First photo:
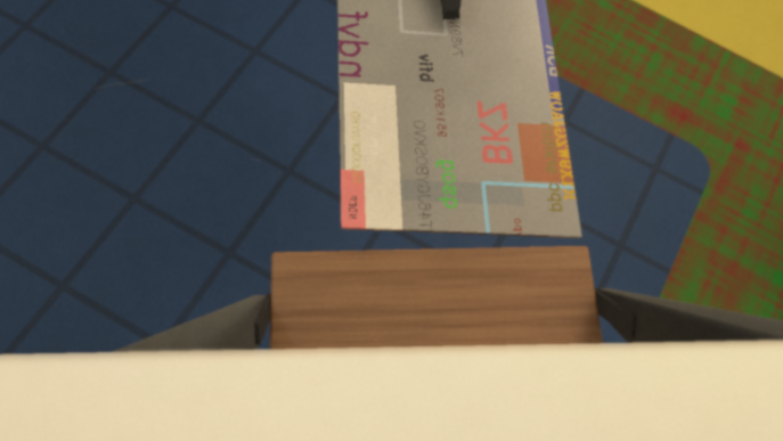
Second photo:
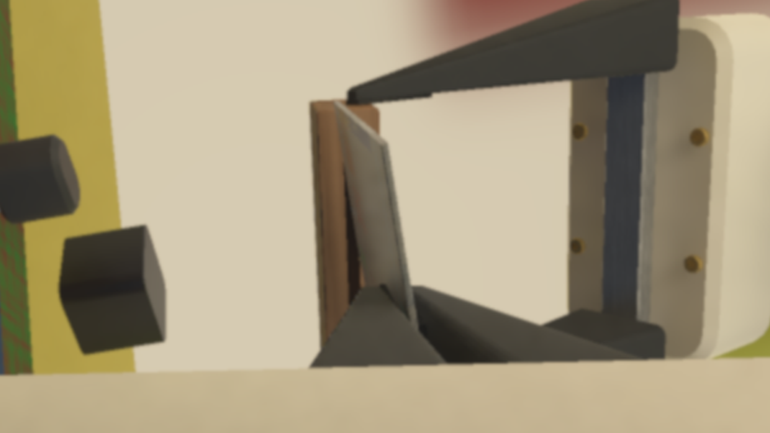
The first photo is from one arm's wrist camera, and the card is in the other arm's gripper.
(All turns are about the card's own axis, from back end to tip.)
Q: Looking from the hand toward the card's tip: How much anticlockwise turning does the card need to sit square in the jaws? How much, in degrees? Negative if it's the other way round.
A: -9.4
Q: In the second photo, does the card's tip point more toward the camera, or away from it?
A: away
